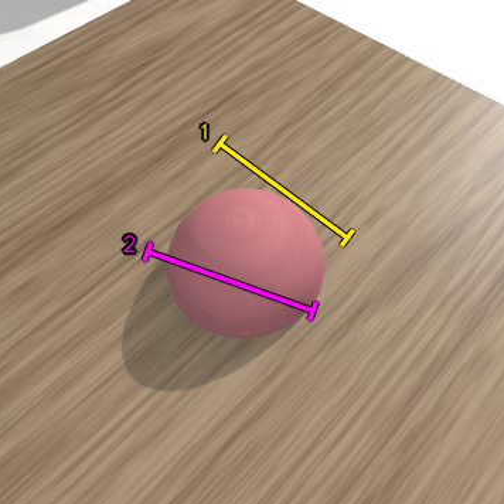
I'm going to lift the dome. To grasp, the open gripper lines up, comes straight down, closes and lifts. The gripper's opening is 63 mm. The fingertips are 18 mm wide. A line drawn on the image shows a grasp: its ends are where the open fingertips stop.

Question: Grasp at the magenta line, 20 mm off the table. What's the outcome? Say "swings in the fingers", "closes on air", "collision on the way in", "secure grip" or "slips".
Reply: slips
